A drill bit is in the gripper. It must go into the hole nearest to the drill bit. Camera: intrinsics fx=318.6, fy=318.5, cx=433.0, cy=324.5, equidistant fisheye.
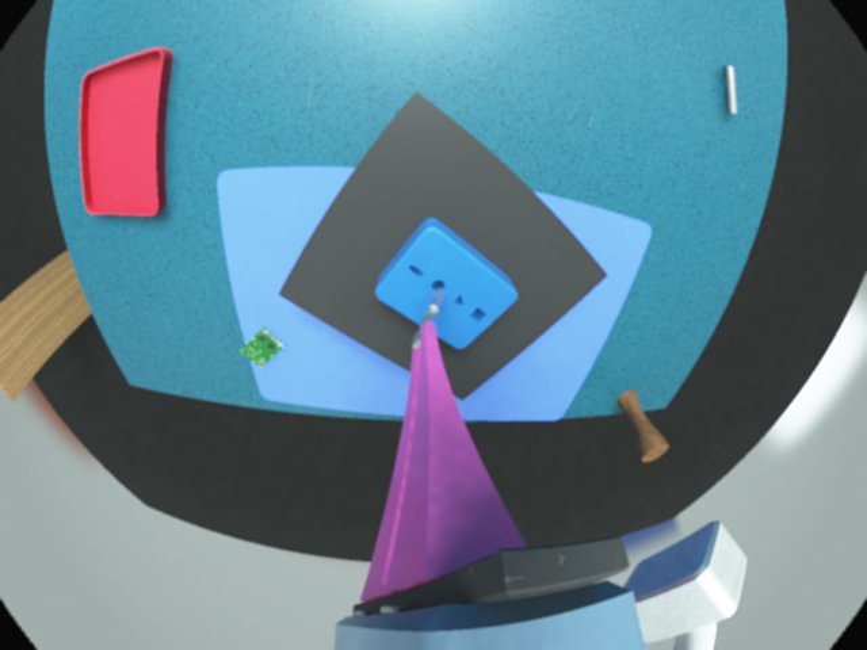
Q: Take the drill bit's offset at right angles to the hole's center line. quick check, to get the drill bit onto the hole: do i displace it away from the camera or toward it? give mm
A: toward the camera, 3.8 mm
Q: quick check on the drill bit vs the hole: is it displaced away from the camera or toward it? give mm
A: away from the camera, 3.8 mm
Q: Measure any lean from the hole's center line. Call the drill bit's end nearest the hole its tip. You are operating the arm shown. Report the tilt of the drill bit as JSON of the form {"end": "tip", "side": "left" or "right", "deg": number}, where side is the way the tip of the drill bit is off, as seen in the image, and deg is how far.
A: {"end": "tip", "side": "right", "deg": 9}
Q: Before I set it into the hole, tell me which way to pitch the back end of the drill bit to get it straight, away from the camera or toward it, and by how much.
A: Away from the camera by 12°
